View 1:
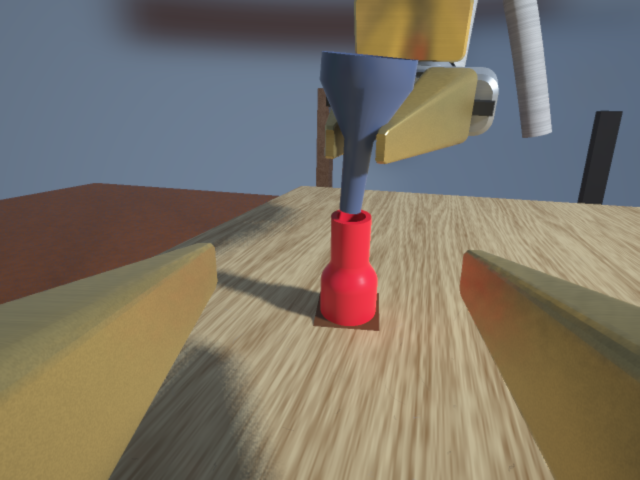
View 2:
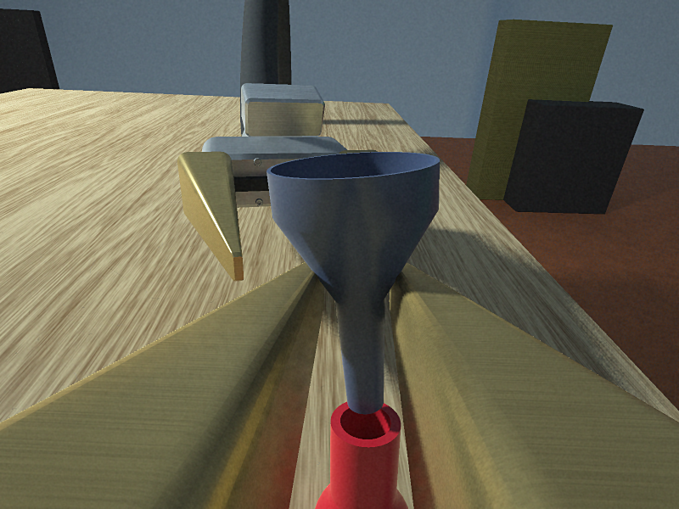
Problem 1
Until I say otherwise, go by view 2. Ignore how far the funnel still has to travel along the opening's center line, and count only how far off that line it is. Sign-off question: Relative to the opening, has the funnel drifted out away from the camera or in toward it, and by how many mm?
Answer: Out away from the camera, 2.7 mm
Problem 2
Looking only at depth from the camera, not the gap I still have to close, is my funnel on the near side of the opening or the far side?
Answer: It's on the far side.
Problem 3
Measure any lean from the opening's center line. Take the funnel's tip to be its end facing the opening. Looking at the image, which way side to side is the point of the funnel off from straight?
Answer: Right
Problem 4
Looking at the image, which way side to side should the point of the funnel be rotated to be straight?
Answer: Left
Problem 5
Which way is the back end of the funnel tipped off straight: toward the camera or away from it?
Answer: The back end is tipped toward the camera.
